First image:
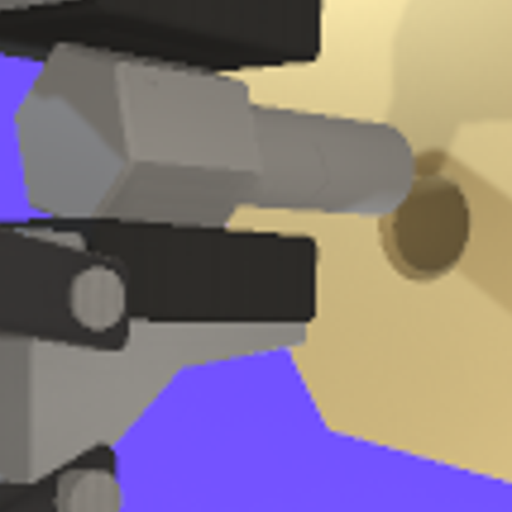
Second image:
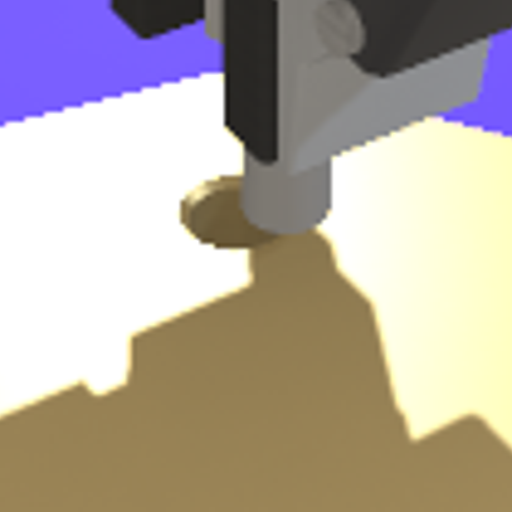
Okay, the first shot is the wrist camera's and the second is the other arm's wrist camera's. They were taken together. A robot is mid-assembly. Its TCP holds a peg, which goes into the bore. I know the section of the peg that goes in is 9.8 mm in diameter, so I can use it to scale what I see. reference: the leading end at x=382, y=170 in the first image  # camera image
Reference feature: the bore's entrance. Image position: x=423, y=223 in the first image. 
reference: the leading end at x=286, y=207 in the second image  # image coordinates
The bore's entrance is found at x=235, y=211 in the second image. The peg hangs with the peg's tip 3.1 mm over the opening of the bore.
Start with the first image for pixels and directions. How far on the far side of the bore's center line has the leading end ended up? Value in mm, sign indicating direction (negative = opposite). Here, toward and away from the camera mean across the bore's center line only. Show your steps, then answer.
The first image: leading end at x=382, y=170, bore at x=423, y=223
The second image: leading end at x=286, y=207, bore at x=235, y=211
Let g be the gap along the axis, d the offset away from the first image's camera, and s the offset downward in the first image
s ≈ -5.0 mm
In the first image it looks 4.8 mm out along the axis: 0.65 g + 0.76 d + 0.02 s = 4.8
In the second image it looks 5.6 mm across the axis (right is positive): 0.92 d - 0.39 s = 5.6
Solving: g = 2.9 mm, d = 4.0 mm
=> 4.0
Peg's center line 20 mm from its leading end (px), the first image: x=235, y=154
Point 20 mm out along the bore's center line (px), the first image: x=284, y=208
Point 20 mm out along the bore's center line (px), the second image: x=233, y=65
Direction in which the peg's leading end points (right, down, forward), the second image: [0.01, 0.82, 0.57]
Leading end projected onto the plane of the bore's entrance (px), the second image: x=286, y=229
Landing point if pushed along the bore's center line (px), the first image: x=401, y=173
